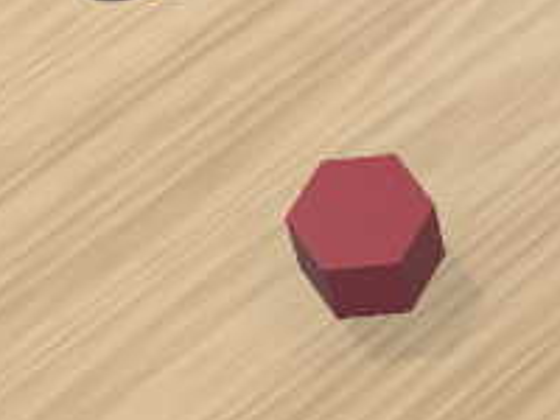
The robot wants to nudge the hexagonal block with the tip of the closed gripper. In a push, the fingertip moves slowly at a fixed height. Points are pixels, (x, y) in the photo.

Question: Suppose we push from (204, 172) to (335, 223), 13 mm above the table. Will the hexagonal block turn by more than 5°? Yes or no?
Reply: No
